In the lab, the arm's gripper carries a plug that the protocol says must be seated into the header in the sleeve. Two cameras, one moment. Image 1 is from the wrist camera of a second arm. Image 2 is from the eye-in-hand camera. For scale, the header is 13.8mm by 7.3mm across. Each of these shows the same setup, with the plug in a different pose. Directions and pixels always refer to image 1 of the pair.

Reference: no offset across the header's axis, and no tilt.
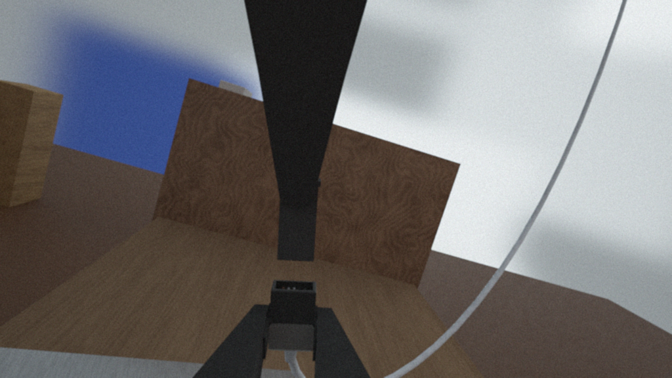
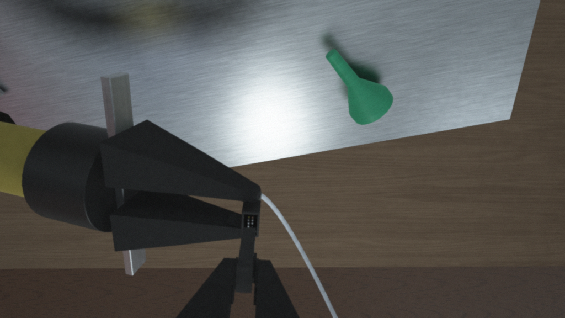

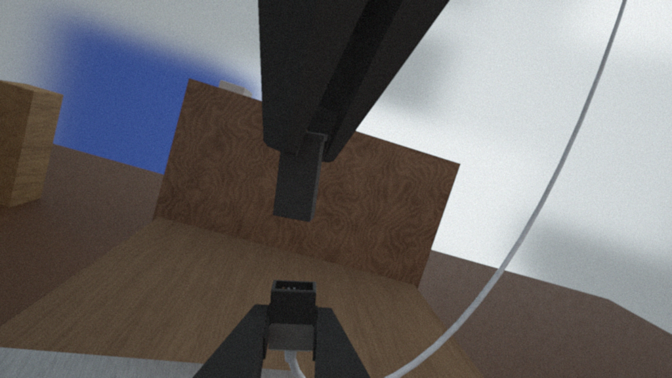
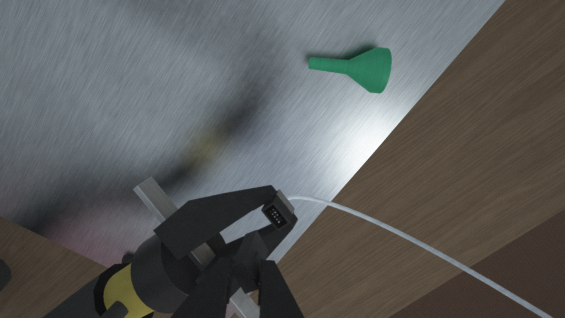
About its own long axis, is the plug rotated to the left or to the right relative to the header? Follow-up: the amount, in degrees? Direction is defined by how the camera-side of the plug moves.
12° left
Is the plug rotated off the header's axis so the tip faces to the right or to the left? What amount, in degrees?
4° left
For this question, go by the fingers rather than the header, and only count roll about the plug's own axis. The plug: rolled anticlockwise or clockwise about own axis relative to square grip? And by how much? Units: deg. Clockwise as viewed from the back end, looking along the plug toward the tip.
31° anticlockwise
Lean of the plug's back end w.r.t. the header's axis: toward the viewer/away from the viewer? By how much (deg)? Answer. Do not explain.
2° toward
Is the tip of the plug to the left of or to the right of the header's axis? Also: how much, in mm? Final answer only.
2 mm left
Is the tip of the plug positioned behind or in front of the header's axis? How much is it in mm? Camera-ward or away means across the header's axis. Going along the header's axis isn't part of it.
5 mm in front
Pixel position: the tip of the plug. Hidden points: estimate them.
(293, 216)
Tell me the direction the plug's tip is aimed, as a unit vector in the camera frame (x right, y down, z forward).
[-0.14, 0.97, 0.20]

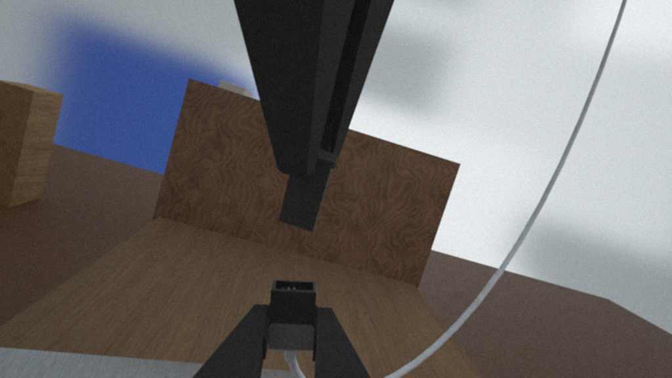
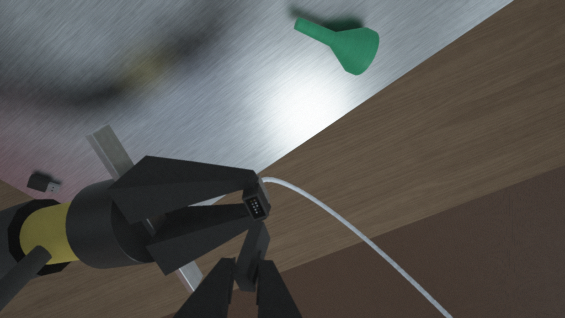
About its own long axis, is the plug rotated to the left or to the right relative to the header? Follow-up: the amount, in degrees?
10° left
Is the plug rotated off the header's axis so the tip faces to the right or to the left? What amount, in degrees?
10° left
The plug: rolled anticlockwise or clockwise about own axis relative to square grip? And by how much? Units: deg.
18° anticlockwise
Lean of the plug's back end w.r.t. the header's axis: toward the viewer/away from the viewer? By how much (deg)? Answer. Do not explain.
20° toward
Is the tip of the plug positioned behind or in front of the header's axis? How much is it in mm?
5 mm behind
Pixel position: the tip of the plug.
(297, 222)
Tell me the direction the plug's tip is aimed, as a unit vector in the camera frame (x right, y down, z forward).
[-0.25, 0.85, 0.47]

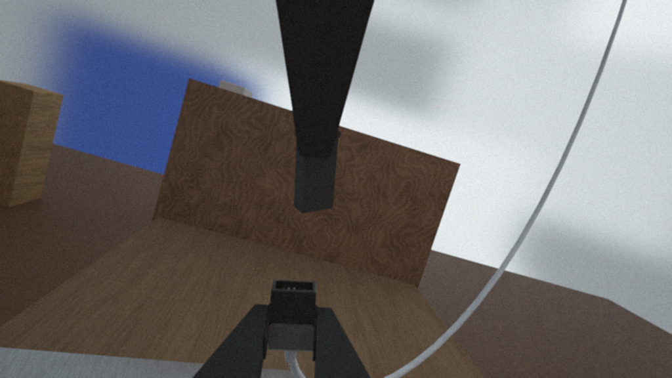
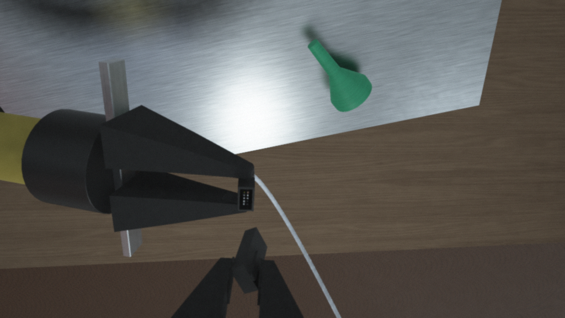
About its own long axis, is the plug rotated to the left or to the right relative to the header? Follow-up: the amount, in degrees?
29° right
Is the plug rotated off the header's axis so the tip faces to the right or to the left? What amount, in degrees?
0°
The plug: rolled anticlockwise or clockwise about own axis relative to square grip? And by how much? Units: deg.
29° anticlockwise
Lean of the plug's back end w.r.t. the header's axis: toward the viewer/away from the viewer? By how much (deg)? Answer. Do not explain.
11° toward
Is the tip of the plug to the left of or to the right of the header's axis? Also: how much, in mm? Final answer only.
5 mm right
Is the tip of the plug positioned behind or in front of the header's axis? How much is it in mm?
6 mm behind
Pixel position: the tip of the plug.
(313, 207)
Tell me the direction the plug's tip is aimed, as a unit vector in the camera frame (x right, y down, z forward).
[-0.07, 0.93, 0.36]

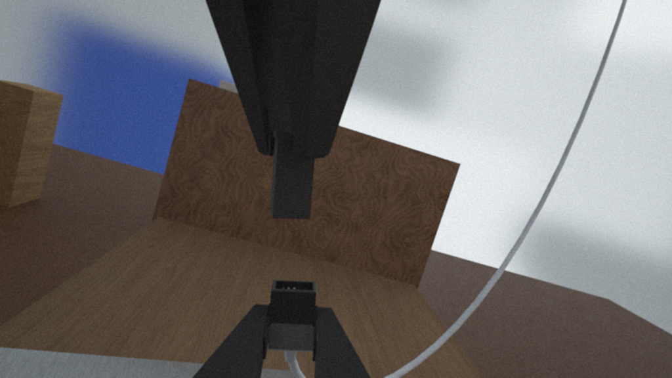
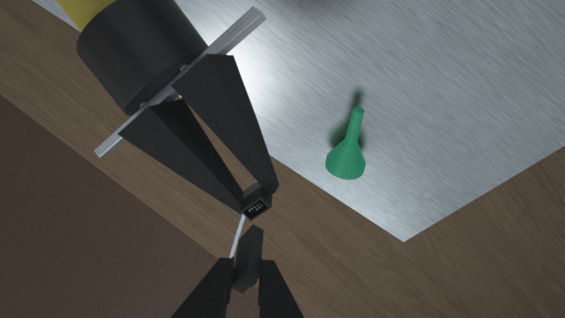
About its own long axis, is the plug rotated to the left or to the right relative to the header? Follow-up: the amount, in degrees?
14° right
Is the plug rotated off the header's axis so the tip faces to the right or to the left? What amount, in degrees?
1° left
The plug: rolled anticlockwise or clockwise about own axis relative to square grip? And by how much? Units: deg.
32° clockwise
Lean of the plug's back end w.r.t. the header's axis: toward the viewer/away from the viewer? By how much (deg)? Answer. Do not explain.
3° away
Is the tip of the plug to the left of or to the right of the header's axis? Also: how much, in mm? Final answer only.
3 mm left
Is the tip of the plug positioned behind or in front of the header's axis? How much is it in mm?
3 mm in front
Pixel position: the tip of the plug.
(289, 217)
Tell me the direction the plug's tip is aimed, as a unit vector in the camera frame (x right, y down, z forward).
[-0.08, 0.99, 0.12]
